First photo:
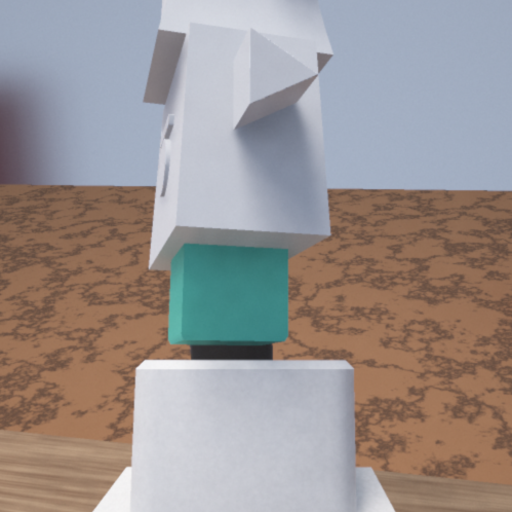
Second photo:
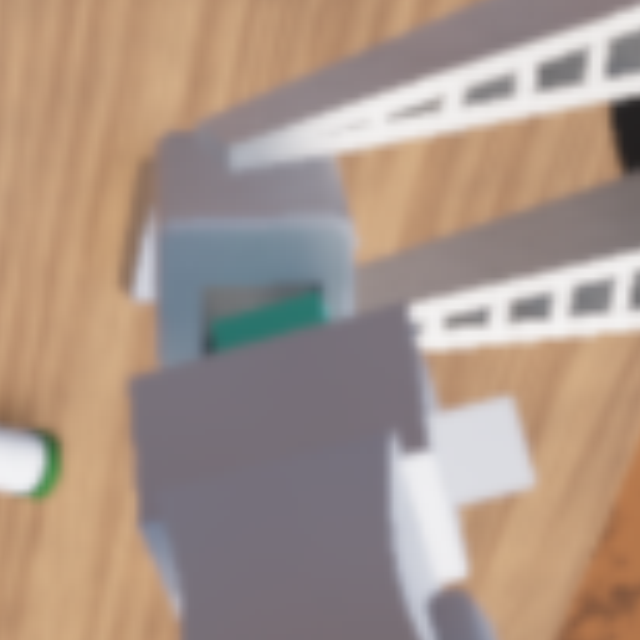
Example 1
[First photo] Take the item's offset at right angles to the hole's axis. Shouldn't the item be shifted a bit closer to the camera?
No

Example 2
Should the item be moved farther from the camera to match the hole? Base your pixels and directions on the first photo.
Yes

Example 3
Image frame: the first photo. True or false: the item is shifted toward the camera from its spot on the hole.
True

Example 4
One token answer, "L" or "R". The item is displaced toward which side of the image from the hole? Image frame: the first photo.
L

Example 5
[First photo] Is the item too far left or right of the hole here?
left

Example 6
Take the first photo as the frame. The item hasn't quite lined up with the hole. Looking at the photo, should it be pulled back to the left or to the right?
It should be pulled back to the right.
